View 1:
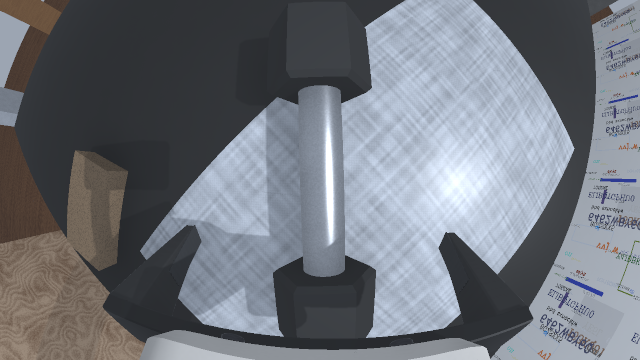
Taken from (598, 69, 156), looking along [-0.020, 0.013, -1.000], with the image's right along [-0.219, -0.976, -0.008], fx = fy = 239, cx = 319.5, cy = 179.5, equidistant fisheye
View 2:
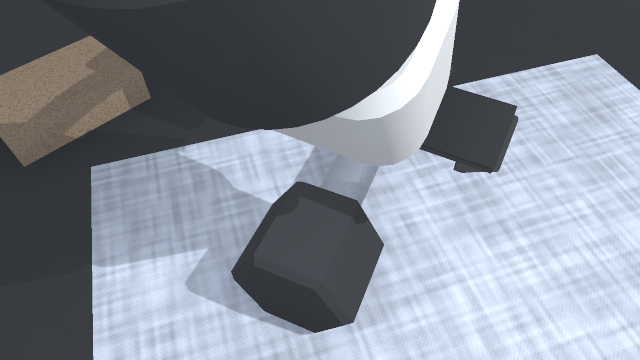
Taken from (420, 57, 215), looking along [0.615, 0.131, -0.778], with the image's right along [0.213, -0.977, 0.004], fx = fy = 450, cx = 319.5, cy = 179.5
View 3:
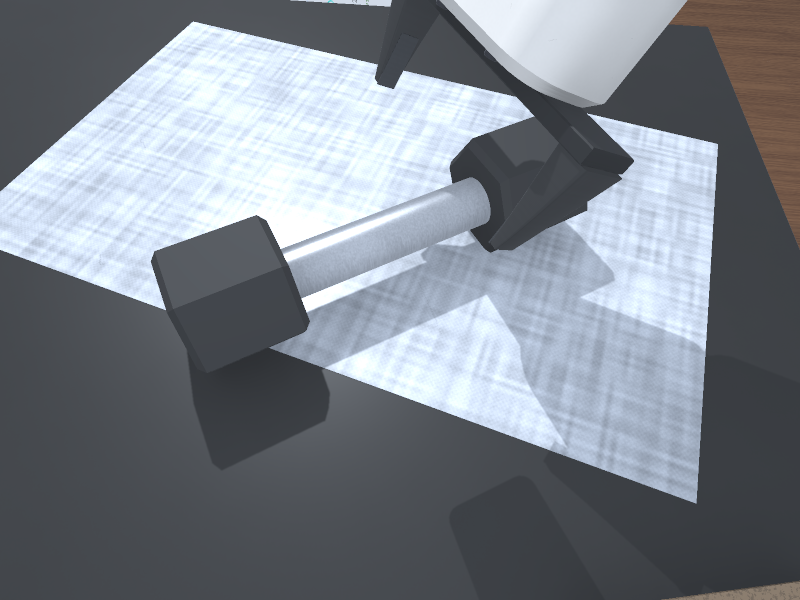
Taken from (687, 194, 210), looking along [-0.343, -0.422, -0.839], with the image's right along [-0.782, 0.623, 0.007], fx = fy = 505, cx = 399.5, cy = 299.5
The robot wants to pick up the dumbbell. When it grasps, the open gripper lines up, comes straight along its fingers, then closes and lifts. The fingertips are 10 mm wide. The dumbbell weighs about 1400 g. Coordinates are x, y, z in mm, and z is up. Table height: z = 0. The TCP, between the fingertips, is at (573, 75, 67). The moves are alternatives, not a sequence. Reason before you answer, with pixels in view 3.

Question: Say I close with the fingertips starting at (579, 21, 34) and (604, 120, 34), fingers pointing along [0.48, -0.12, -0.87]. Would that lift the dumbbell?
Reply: Open fingertips: (352, 153) and (443, 308)
Their height above the table: 34 mm
Way in: clear.
The fingers overlap it by 7 mm from their tips.
They meet a corner or a slope.
That's too steep for friction to hold.
Answer: No

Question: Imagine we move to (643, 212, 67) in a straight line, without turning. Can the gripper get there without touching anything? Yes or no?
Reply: Path of the gripper's tip: (434, 155) to (576, 562)
Height above the table: 67 mm to 67 mm
Nothing is in the way.
Answer: Yes

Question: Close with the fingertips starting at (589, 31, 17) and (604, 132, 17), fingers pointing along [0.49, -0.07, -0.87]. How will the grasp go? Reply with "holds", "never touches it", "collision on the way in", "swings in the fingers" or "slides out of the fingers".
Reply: Open fingertips: (349, 197) and (457, 348)
Their height above the table: 17 mm
Way in: clear.
The fingers overlap it by 27 mm from their tips.
Width at the pads: 24 mm
Once gripped, the pads press on it head-on.
Weight: about 1400 g
Center of mass: (387, 236)
The pads can hold that.
Answer: holds

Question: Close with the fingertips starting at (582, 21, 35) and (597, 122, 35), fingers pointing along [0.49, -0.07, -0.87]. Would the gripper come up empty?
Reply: Open fingertips: (348, 155) and (460, 302)
Their height above the table: 35 mm
Way in: clear.
The fingers overlap it by 6 mm from their tips.
They meet a corner or a slope.
That's too steep for friction to hold.
Answer: Yes.

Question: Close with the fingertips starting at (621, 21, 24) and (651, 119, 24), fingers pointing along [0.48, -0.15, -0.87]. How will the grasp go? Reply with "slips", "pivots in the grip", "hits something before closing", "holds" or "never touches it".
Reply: Open fingertips: (285, 206) and (349, 383)
Their height above the table: 24 mm
Way in: clear.
The fingers overlap it by 19 mm from their tips.
Width at the pads: 26 mm
Once gripped, the pads press on it about 10° from head-on.
Weight: about 1400 g
Center of mass: (387, 236)
That's more twist than the pads can resist.
Answer: pivots in the grip
